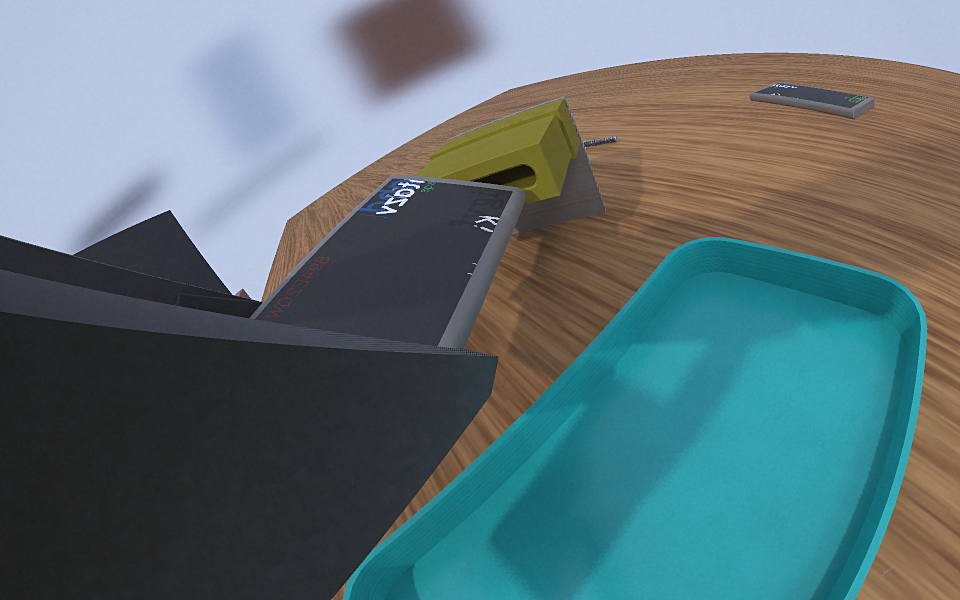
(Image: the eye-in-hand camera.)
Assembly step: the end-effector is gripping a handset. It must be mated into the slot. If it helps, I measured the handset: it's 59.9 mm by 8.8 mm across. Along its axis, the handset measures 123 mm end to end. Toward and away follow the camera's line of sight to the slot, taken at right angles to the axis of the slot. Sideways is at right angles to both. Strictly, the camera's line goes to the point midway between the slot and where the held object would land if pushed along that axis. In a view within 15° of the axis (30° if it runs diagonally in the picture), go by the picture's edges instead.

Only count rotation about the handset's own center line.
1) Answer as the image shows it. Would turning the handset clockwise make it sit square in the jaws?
No
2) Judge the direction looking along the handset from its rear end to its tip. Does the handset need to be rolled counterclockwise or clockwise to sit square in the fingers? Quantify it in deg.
Counterclockwise, 2°
